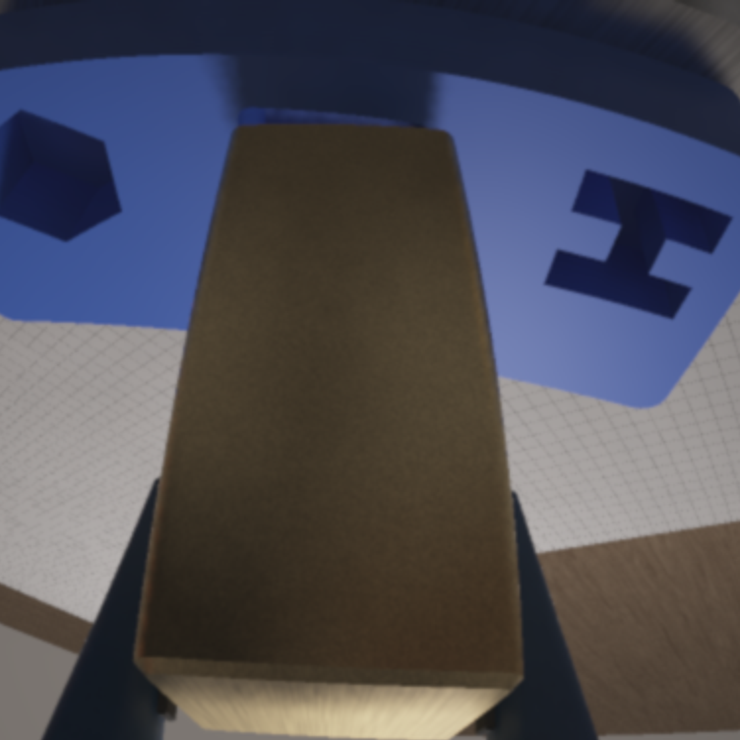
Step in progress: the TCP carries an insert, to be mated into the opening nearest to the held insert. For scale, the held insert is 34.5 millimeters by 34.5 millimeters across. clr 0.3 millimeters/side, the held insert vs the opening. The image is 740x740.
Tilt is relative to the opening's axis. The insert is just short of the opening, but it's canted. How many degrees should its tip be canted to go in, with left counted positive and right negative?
-7°
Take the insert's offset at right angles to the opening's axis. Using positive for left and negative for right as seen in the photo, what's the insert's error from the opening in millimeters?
-2.6 mm
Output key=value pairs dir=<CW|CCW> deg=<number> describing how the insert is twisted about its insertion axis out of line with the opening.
dir=CCW deg=2
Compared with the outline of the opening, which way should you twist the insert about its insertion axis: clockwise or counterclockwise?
Twist it clockwise.
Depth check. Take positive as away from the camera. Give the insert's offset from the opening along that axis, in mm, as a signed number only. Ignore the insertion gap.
-8.3
